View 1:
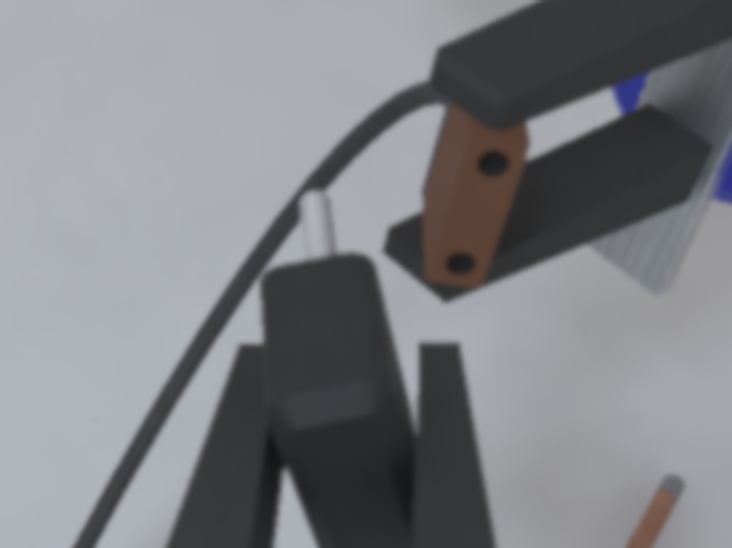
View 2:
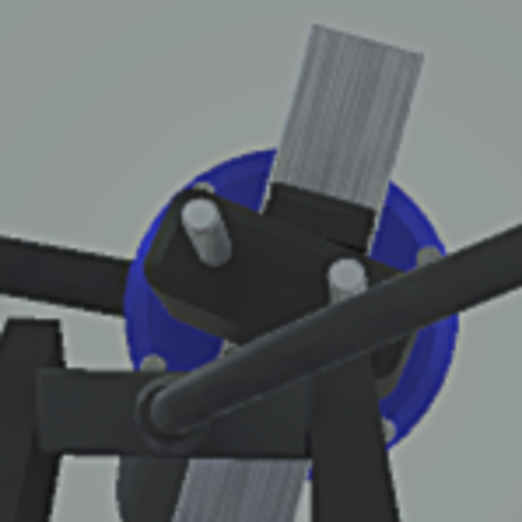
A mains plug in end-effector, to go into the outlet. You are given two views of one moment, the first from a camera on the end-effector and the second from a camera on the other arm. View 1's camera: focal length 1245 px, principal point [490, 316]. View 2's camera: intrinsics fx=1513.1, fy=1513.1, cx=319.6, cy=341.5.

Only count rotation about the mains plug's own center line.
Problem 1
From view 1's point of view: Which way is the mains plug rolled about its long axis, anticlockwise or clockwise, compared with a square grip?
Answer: anticlockwise
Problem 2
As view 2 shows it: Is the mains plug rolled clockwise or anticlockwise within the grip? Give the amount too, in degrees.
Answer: clockwise, 7°
